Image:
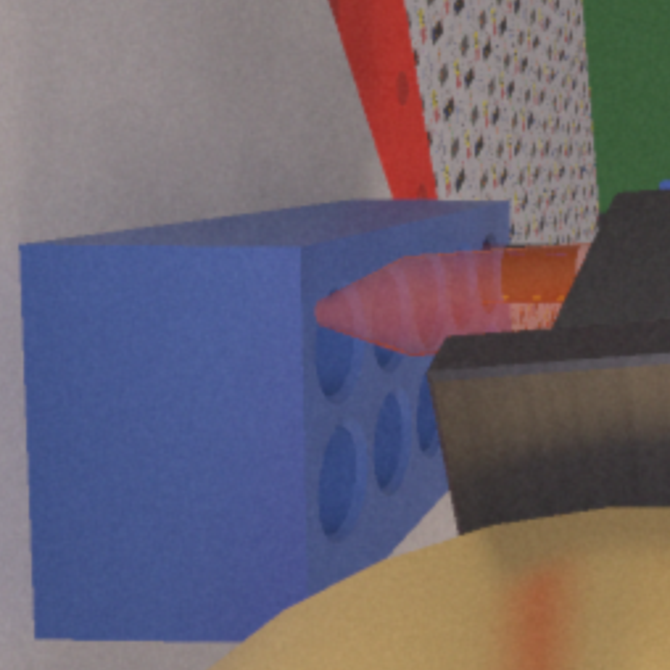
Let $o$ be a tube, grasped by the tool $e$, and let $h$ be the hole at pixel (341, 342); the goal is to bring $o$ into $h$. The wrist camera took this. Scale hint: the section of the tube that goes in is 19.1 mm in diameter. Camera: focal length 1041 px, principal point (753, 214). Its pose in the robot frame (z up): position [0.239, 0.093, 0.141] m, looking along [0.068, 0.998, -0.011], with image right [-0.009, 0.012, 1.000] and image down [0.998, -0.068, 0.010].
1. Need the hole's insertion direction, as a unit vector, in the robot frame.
[0.00, 0.00, -1.00]
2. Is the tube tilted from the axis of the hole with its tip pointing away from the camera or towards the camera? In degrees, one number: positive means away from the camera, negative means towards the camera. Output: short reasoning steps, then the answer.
Tip at (320, 312)
30 mm back along its center line: (477, 300)
If it were straight, that would be at (477, 314)
The difference has a component of 0.1 px away from the camera
At about 1.44 px/mm, that's 0.1 / 1.44 = 0.1 mm
Its tail end leans asin(0.1 / 30) = 0° that way
So: 0
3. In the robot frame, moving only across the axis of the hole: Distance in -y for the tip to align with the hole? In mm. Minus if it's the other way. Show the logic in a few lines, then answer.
Move down in the image ≈ 5.8 mm, along [0.98, -0.18, 0.00]
Move away from the camera ≈ 18.6 mm, along [0.18, 0.98, 0.00]
y: 5.8 × -0.18 + 18.6 × 0.98 = 17.2 mm
So: -17.2
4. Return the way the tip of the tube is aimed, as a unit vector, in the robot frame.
[0.08, -0.02, -1.00]
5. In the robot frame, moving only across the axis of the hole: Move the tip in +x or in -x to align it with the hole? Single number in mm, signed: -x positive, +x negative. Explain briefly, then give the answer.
Move down in the image ≈ 5.8 mm, along [0.98, -0.18, 0.00]
Move away from the camera ≈ 18.6 mm, along [0.18, 0.98, 0.00]
x: 5.8 × 0.98 + 18.6 × 0.18 = 9.0 mm
So: -9.0
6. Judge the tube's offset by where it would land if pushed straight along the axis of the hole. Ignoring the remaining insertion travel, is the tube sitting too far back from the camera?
No.
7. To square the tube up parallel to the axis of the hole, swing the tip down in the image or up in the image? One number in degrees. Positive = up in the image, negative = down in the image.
+5
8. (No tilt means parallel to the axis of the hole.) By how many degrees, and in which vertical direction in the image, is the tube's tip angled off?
5° down
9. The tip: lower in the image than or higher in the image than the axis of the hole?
higher
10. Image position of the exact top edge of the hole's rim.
(344, 289)
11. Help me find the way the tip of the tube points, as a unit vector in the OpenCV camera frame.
[-1.00, 0.08, 0.00]
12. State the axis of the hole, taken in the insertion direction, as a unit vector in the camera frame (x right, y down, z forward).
[-1.00, -0.01, 0.01]
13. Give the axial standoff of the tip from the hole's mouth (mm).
3.1 mm
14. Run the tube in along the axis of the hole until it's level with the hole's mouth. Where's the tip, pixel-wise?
(304, 312)
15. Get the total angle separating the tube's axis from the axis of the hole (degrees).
5°
